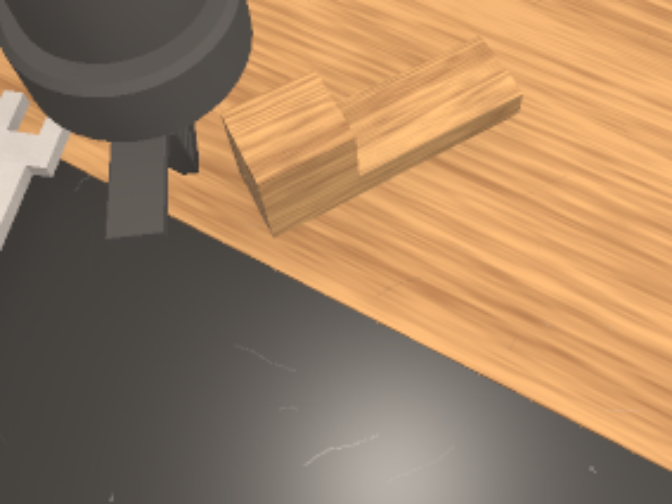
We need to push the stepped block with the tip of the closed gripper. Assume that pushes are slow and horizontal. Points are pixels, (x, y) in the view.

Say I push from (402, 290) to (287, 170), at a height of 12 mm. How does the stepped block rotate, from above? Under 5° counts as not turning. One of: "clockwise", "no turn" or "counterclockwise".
clockwise
